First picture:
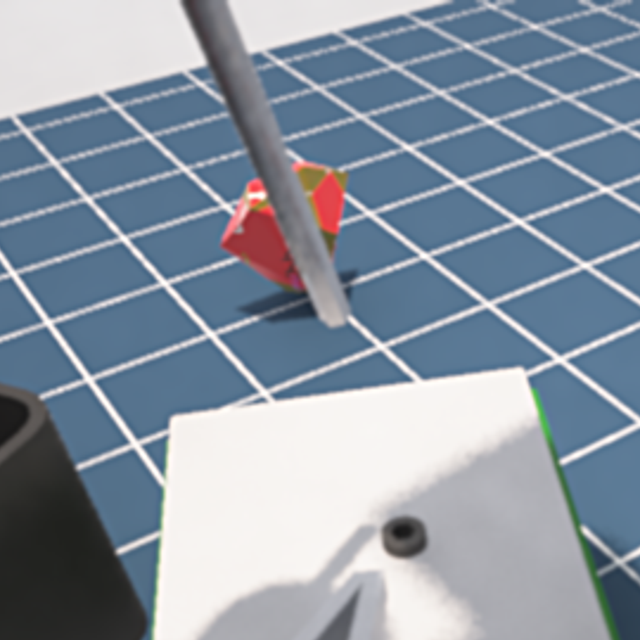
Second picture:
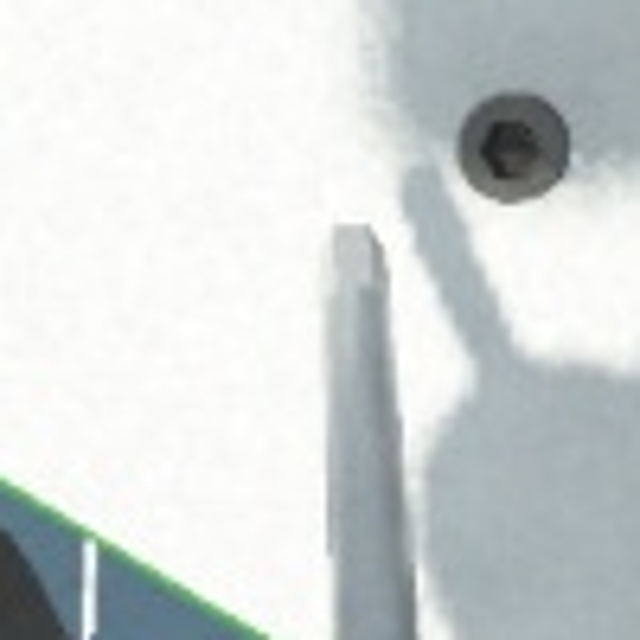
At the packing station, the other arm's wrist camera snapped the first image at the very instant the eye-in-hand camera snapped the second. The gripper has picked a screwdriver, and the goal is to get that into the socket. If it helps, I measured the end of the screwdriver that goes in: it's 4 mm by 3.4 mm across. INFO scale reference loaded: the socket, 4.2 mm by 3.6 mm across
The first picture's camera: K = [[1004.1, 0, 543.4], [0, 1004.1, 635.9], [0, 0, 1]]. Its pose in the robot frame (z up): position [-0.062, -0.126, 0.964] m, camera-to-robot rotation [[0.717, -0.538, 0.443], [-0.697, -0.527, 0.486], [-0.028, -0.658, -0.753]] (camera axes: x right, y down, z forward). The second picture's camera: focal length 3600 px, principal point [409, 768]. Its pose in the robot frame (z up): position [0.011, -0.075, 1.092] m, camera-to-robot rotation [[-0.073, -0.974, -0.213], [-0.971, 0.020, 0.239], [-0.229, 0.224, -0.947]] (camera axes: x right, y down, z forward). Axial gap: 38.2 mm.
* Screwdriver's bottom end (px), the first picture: [336, 315]
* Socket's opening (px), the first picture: [403, 531]
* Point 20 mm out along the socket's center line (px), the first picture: [384, 426]
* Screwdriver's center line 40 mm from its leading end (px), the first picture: [215, 30]
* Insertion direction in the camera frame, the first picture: [0.03, 0.66, 0.75]
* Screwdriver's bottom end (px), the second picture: [351, 251]
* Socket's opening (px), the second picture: [509, 149]
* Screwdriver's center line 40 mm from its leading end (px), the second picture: [371, 567]
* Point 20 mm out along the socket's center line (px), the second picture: [442, 169]
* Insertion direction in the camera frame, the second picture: [0.23, -0.22, 0.95]
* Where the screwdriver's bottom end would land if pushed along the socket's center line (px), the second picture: [493, 200]
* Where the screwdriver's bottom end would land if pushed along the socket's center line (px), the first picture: [381, 537]

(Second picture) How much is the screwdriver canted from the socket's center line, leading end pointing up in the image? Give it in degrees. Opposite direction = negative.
16

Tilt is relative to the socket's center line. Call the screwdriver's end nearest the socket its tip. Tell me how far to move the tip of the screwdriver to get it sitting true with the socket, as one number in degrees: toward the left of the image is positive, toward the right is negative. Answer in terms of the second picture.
-15°

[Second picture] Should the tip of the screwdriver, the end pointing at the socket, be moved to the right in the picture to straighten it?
Yes

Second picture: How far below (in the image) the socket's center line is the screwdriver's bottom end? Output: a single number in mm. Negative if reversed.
3.3

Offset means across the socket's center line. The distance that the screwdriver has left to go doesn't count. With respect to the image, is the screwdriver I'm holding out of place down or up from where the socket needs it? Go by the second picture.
down

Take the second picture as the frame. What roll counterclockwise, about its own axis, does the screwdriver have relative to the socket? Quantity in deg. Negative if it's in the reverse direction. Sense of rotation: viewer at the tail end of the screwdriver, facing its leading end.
0
